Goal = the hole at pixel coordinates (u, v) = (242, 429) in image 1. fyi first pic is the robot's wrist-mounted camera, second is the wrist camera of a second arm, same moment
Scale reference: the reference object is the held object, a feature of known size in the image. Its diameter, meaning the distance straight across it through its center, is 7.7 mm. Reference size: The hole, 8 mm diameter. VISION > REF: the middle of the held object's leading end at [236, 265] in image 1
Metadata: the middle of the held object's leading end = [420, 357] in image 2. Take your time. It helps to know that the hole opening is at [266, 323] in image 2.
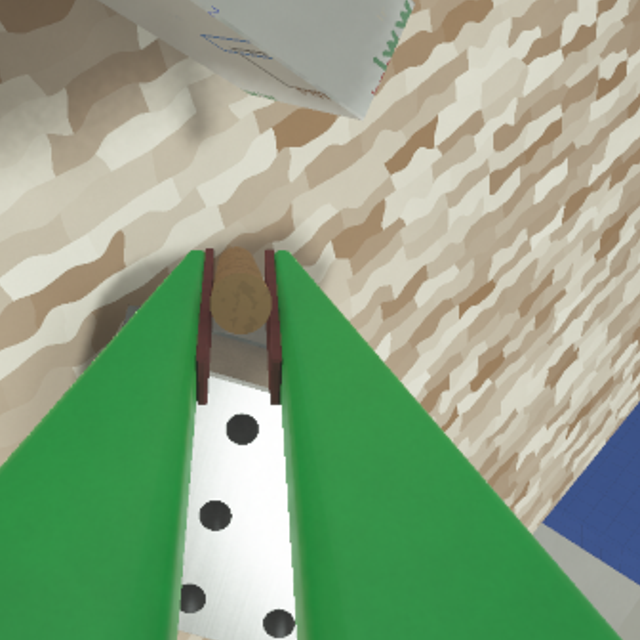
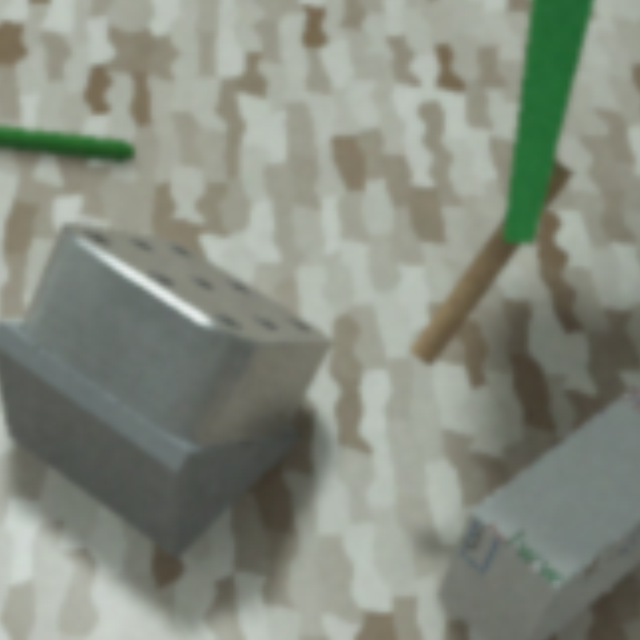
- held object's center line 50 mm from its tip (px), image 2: [541, 191]

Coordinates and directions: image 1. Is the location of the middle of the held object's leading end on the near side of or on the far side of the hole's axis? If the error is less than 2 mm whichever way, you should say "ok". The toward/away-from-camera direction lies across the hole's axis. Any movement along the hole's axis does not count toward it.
near side
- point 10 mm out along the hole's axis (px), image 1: [242, 448]
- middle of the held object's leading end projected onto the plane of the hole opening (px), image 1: [236, 255]
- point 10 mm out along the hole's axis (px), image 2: [283, 290]
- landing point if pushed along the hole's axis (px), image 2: [398, 395]

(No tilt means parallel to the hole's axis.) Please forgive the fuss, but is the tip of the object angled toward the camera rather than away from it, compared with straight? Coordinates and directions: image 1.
No
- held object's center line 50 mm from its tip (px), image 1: [240, 295]

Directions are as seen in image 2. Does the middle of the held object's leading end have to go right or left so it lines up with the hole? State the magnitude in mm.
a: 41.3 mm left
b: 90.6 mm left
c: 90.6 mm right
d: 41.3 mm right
a
